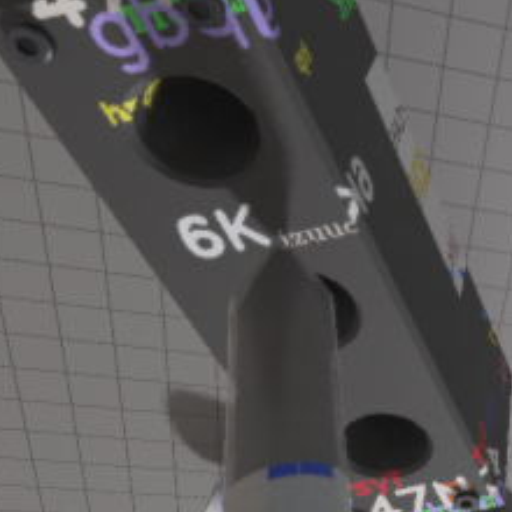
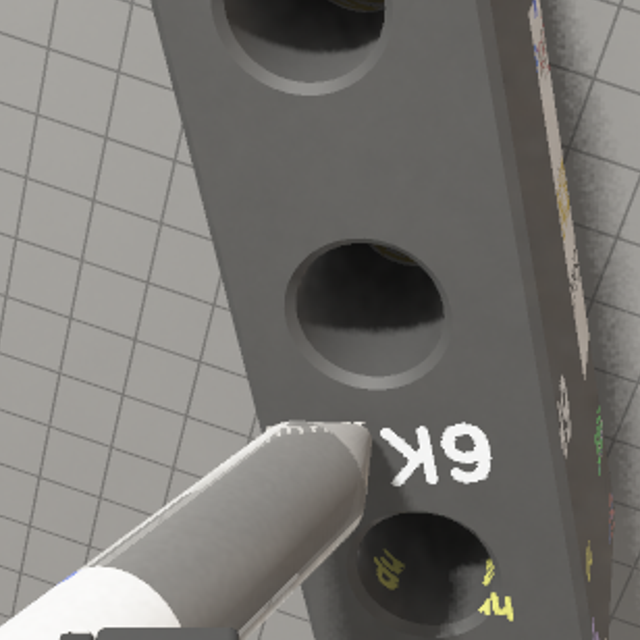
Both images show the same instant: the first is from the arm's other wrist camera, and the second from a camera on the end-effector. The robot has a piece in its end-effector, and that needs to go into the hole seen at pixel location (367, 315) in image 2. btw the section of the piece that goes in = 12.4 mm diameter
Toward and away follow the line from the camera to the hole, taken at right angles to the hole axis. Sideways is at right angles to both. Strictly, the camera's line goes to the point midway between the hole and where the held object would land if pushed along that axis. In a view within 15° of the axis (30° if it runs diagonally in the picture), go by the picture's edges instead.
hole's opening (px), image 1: [303, 313]
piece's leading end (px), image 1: [281, 250]
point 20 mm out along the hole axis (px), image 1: [264, 408]
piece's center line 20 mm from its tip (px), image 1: [284, 357]
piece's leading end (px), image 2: [358, 438]
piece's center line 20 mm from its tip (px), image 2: [257, 525]
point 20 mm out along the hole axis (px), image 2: [317, 431]
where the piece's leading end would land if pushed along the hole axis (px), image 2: [362, 427]
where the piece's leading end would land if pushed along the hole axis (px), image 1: [285, 243]

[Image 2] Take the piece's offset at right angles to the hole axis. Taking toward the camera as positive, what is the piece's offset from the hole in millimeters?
-13 mm

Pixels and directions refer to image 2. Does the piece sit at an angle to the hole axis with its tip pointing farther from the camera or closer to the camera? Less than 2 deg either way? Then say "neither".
farther

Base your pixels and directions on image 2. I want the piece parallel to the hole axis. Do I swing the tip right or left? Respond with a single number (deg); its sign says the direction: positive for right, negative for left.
-16

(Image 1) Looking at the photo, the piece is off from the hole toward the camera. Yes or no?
Yes

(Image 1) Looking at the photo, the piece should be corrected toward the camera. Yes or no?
No
